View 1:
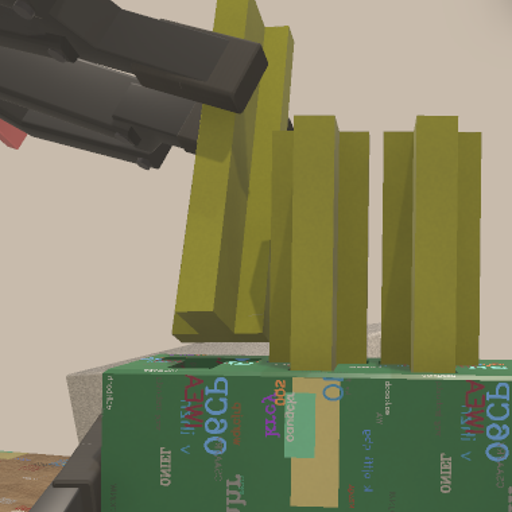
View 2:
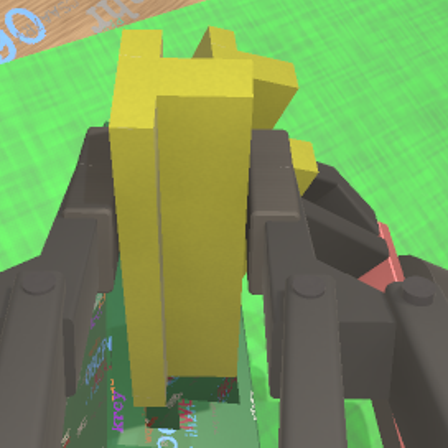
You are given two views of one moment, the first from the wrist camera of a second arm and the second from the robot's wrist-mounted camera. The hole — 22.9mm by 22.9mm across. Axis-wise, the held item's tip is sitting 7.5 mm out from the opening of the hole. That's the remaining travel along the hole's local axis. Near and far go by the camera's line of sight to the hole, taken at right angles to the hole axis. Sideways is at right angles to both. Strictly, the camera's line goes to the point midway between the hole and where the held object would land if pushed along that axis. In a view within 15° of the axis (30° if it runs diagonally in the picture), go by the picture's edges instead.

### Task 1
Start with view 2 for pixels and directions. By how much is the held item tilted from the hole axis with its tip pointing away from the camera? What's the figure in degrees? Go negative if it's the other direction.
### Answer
13
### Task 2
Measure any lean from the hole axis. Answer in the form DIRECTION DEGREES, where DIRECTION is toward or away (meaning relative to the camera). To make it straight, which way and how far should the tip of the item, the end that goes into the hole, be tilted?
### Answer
toward 13
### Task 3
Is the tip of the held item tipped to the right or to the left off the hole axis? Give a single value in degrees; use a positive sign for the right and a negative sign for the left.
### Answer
17
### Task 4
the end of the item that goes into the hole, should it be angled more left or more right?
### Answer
left
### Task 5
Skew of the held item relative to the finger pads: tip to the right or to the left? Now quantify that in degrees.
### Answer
0°
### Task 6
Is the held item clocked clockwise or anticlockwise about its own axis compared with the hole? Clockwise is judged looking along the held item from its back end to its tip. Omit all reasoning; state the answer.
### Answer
Clockwise
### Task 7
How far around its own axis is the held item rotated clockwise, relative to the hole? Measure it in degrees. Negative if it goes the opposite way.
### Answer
7
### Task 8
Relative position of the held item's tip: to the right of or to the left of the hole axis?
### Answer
Left
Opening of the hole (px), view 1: (202, 362)
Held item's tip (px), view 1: (210, 327)
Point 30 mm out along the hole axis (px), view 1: (204, 226)
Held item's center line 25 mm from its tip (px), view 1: (221, 228)
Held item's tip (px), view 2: (187, 357)
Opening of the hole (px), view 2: (191, 379)
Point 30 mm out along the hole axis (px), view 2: (244, 309)
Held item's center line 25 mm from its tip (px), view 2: (186, 295)
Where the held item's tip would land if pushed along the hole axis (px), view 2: (175, 374)
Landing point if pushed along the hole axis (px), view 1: (210, 361)
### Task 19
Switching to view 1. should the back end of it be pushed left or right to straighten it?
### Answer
left
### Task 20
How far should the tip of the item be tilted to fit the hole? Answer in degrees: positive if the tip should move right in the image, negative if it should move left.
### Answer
+5°
